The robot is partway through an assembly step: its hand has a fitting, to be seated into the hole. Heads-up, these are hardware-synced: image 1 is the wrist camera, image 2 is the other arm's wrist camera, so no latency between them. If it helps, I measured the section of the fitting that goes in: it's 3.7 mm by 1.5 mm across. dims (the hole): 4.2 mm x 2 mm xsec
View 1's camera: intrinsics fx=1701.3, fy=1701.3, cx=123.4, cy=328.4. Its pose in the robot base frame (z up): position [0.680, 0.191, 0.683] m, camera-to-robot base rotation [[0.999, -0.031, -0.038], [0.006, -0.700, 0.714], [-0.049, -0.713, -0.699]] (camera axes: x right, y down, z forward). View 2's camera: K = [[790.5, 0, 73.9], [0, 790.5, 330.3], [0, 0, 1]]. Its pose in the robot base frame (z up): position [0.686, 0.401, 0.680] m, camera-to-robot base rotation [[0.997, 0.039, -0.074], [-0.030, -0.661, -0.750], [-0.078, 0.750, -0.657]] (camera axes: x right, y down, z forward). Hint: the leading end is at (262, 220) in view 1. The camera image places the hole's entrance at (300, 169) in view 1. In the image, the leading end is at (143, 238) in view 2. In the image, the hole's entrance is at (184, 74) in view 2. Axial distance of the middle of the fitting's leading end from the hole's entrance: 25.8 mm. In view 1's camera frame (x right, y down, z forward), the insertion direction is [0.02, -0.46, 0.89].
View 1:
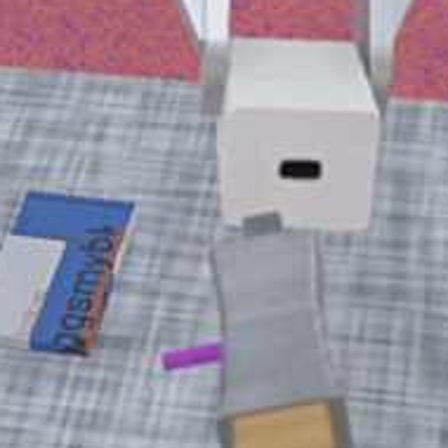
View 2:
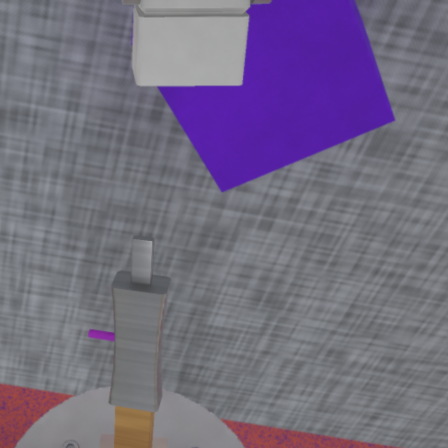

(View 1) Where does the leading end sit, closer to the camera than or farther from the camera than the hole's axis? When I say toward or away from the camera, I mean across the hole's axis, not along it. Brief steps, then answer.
View 1: leading end at (262, 220), hole at (300, 169)
View 2: leading end at (143, 238), hole at (184, 74)
Let g be the gap along the axis, d the offset away from view 1's camera, and s the offset to the right in view 1
s ≈ -4.5 mm
In view 1 it looks 3.9 mm out along the axis: 0.38 g + 0.92 d + 0.03 s = 3.9
In view 2 it looks 26.5 mm out along the axis: 0.97 g - 0.23 d + 0.02 s = 26.5
Solving: g = 25.9 mm, d = -6.3 mm
=> Closer
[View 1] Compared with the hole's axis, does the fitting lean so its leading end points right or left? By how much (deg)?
1 degree right
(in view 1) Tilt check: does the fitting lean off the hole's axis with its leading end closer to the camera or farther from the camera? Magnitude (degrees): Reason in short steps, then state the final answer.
Leading end at (262, 220)
30 mm back along its center line: (281, 398)
If it were straight, that would be at (282, 377)
The difference has a component of 21.7 px farther from the camera
At about 11.27 px/mm, that's 21.7 / 11.27 = 1.9 mm
Its tail end leans asin(1.9 / 30) = 4° that way, so its leading end points closer to the camera
=> 4 degrees closer
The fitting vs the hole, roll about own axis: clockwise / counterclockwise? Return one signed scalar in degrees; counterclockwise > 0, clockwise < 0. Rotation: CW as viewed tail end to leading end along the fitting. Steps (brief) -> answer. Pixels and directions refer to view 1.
Across its leading end, its midline runs from (242, 224) to (281, 216)
Matched to the hole, that would run from (242, 219) to (282, 221)
So it's rolled about 15° counterclockwise
=> 15
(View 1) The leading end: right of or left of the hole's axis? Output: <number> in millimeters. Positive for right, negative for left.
-4.5
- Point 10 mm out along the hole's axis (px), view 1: (307, 206)
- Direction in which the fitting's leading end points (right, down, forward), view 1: [0.02, -0.52, 0.86]
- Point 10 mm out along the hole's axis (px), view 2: (180, 136)
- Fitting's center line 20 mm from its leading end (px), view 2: (138, 334)
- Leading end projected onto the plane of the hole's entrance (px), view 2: (150, 83)
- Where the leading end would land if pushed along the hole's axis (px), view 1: (249, 122)
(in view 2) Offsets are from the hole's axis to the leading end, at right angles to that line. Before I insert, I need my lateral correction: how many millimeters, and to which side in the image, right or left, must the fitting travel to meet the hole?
5.2 mm, right
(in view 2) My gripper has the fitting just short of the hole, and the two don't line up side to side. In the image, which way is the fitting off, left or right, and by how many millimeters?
Left, 5.2 mm
